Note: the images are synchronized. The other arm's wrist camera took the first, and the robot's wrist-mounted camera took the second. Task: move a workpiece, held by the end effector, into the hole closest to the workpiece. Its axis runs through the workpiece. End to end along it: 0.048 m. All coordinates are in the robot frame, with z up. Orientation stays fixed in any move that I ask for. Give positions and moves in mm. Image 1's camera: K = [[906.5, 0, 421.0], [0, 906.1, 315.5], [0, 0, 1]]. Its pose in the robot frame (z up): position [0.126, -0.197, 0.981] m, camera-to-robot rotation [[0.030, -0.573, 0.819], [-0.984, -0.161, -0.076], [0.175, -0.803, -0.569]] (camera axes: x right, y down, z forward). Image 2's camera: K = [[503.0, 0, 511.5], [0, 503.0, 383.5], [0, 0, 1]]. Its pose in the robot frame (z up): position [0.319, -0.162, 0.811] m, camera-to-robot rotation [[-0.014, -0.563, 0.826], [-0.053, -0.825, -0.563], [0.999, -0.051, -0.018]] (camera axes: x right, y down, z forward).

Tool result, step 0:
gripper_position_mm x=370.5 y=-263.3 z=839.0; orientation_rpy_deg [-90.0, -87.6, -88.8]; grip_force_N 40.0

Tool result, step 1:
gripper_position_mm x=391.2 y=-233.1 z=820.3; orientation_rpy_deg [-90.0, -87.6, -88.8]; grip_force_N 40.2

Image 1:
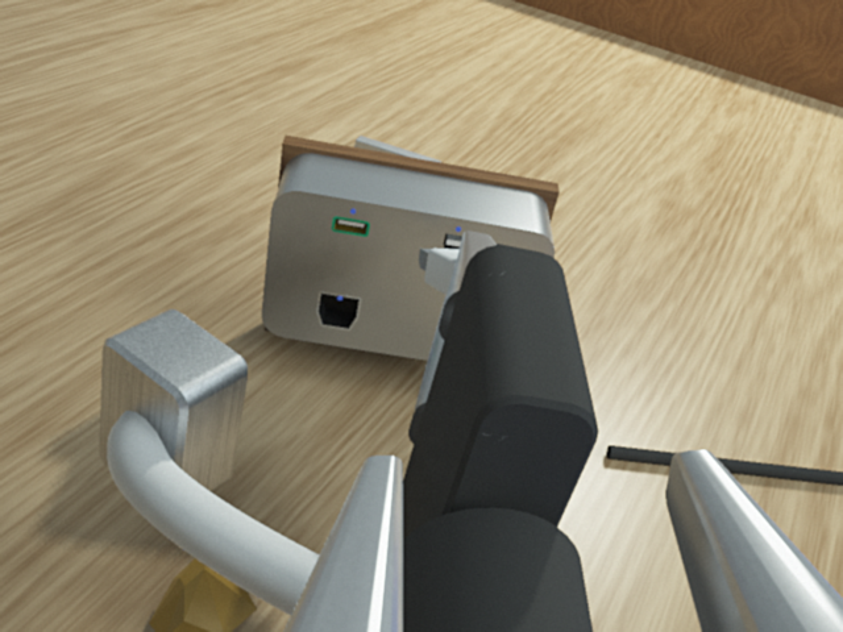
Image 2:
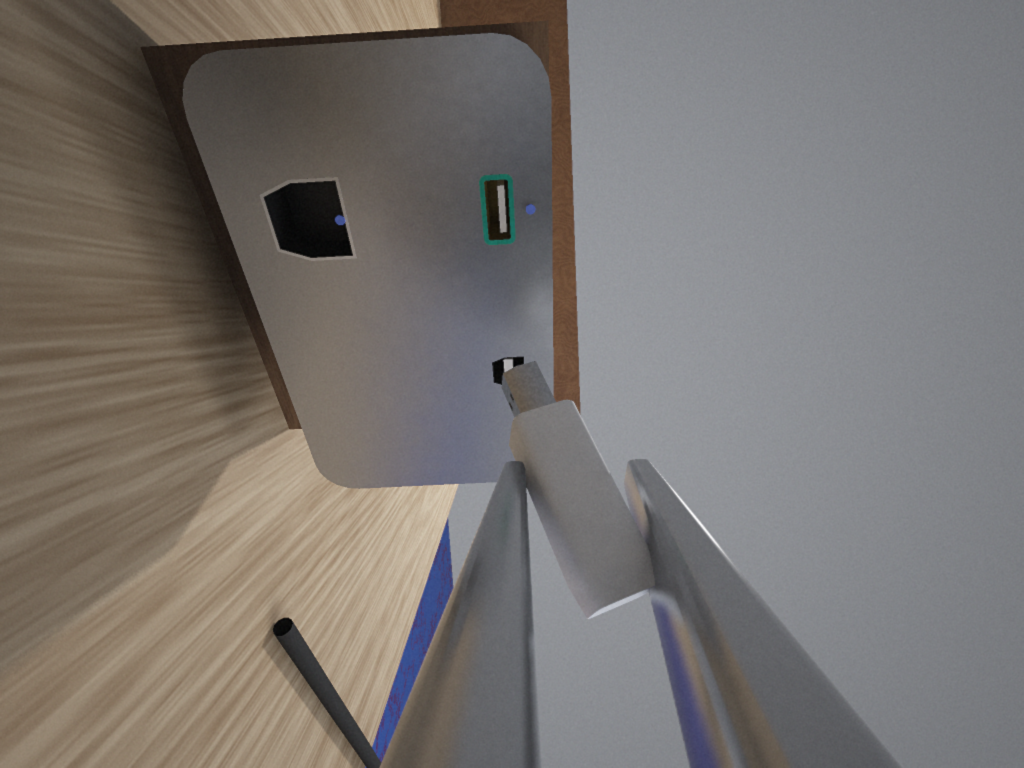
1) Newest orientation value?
[-90.0, -87.6, -88.8]
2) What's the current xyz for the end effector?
x=391.2 y=-233.1 z=820.3
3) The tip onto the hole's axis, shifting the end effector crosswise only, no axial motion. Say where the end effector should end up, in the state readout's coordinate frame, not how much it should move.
x=391.2 y=-243.5 z=817.9
